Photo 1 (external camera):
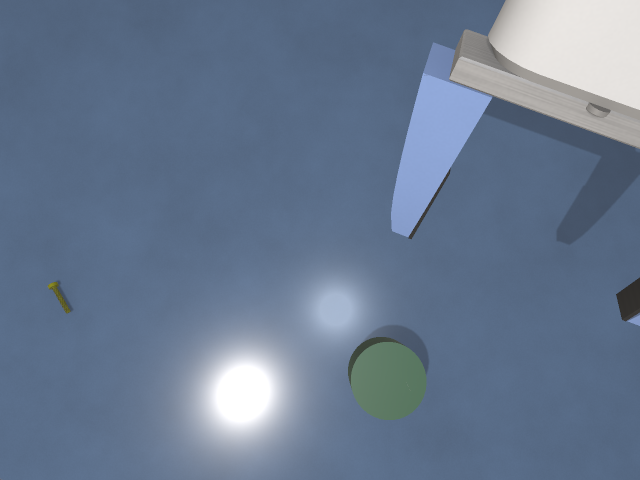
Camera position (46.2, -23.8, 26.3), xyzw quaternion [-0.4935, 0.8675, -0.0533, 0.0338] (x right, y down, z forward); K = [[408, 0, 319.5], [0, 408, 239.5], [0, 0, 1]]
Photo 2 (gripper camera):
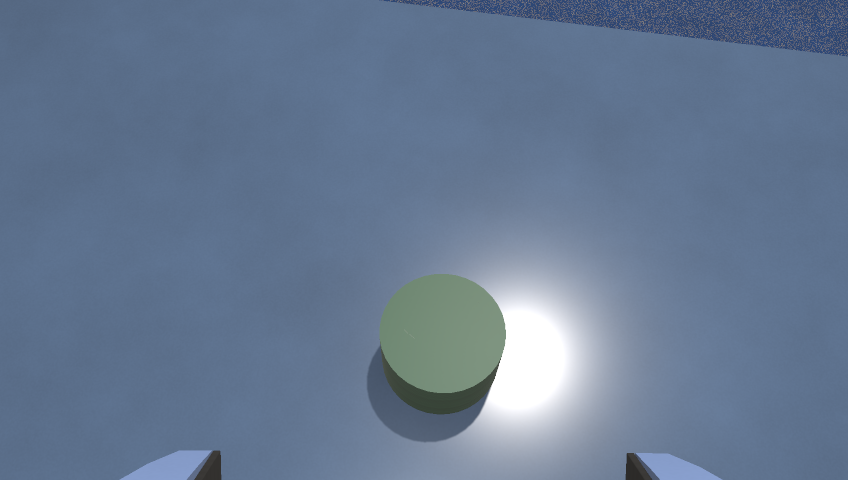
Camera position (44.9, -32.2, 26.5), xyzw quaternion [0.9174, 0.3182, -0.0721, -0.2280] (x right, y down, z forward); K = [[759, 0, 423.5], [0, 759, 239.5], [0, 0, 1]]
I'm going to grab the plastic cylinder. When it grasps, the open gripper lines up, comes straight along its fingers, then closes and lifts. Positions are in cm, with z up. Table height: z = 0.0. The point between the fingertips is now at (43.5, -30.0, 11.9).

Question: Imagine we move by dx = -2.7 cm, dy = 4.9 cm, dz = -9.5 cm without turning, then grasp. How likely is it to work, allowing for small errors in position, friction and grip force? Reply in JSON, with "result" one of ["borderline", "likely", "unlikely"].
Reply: {"result": "borderline"}

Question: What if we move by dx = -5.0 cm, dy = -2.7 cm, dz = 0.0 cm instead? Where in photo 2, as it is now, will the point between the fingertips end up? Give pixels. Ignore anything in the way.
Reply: (132, 427)
